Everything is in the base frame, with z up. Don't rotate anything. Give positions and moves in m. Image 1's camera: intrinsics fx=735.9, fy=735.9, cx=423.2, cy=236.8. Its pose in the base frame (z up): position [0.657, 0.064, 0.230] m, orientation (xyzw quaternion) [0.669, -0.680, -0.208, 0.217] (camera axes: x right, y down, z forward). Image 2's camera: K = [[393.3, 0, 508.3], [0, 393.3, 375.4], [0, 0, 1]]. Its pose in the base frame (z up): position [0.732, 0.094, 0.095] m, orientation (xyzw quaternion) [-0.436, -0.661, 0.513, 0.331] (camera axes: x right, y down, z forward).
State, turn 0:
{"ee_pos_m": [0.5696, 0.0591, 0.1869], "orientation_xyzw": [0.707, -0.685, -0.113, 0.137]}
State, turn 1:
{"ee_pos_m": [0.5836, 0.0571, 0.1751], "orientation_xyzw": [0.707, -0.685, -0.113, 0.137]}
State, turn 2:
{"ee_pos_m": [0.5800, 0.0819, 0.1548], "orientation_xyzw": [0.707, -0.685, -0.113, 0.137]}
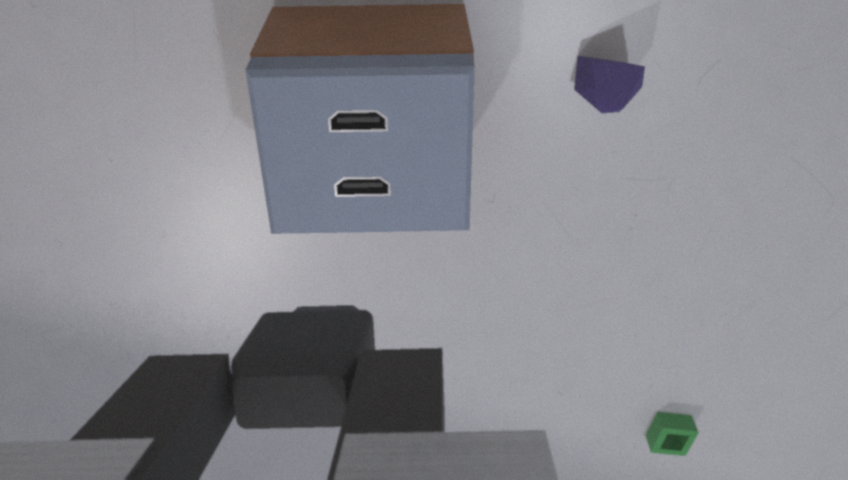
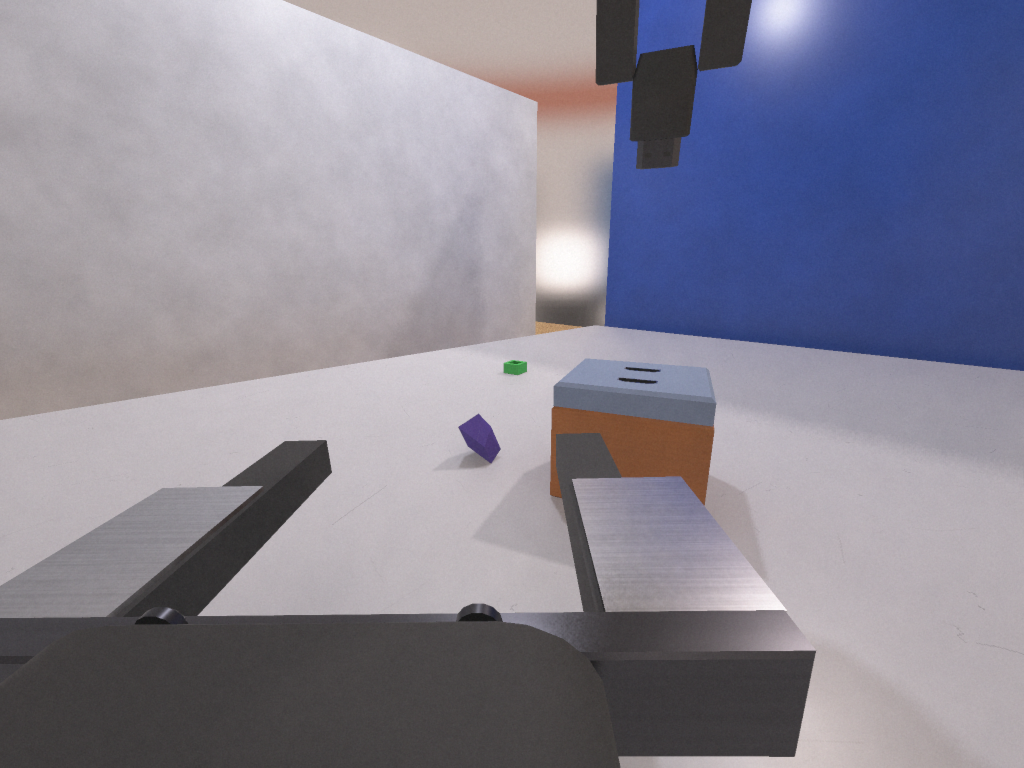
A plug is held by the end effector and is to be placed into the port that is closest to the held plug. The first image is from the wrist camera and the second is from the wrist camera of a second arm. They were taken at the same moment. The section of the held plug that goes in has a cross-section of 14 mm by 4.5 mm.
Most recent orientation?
[0.707, -0.685, -0.113, 0.137]

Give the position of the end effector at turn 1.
[0.5836, 0.0571, 0.1751]

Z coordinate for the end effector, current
0.1548
